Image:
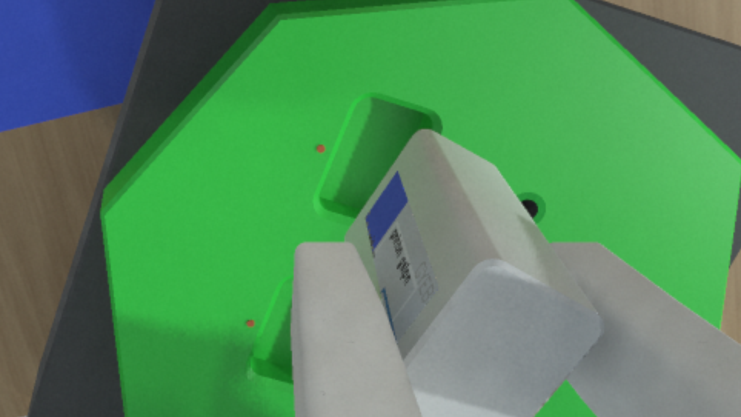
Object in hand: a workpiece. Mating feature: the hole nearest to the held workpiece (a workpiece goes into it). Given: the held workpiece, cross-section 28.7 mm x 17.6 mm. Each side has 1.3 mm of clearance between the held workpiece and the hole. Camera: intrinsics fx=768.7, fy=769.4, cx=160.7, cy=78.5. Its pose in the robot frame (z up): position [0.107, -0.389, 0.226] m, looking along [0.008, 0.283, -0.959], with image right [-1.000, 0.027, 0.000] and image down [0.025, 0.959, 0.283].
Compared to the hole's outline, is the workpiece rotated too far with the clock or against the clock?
with
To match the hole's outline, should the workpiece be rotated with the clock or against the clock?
against
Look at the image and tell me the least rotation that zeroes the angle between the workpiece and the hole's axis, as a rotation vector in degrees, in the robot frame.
[-2, -10, 0]
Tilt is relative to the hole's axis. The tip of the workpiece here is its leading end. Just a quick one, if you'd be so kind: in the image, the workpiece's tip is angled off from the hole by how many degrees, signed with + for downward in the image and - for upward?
+1.9°
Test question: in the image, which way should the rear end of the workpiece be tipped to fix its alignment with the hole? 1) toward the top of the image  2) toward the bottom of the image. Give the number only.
2
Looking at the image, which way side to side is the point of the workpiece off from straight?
Right
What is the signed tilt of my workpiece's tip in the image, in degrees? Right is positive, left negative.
9.6°
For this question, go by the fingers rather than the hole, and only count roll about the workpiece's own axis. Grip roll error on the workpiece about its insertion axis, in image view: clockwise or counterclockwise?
clockwise
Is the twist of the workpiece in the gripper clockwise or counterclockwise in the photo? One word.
clockwise
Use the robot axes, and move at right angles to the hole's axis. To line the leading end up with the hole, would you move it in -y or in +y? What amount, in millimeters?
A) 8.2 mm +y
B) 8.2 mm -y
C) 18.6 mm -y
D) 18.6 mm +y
A
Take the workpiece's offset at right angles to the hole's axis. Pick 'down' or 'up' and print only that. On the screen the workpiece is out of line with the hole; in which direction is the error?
up
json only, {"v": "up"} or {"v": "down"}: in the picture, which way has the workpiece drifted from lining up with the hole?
{"v": "up"}
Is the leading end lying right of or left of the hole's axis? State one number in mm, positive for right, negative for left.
-3.2
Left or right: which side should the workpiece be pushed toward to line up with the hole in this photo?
right
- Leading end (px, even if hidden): (418, 206)
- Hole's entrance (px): (376, 165)
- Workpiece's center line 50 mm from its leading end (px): (477, 362)
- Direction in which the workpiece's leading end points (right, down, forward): [0.17, -0.25, 0.95]
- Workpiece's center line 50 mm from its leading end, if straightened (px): (542, 377)
